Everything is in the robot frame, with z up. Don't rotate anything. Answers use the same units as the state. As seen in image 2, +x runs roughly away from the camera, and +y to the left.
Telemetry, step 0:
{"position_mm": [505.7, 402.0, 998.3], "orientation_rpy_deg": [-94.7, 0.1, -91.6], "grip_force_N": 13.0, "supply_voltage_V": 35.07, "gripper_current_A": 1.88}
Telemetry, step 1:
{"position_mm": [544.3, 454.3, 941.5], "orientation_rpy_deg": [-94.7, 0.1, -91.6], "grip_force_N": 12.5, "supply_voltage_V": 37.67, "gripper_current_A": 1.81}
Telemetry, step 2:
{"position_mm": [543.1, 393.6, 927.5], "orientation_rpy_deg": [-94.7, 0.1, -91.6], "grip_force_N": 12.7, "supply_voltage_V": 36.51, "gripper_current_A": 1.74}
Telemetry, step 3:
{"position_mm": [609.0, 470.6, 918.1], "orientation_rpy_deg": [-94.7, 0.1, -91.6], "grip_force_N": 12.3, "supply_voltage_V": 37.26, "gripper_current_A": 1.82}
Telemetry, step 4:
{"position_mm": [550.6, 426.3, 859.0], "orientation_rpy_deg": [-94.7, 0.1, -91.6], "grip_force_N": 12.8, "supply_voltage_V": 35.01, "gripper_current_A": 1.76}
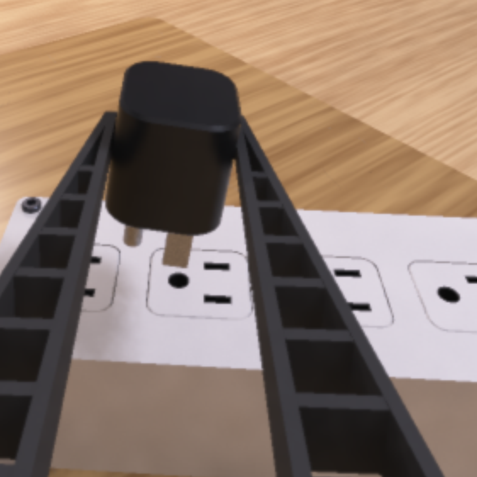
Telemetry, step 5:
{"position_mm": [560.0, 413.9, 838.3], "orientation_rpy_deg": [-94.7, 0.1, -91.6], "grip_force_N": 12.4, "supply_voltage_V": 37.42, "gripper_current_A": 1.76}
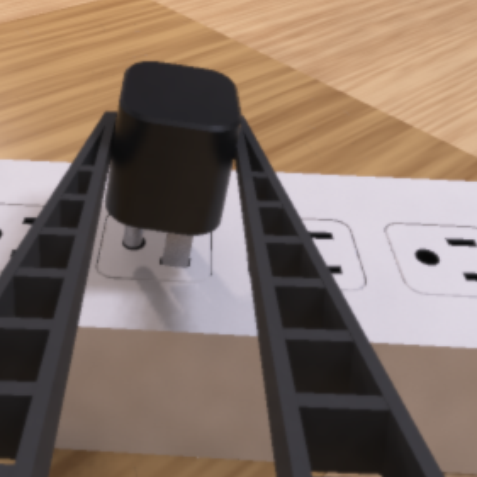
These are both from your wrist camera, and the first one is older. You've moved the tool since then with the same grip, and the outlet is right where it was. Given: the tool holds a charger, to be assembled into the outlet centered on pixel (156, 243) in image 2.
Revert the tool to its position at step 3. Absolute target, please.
[609.0, 470.6, 918.1]
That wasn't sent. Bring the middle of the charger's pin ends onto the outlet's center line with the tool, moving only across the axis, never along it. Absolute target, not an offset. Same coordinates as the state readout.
[564.5, 413.5, 838.3]
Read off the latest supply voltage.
37.42 V
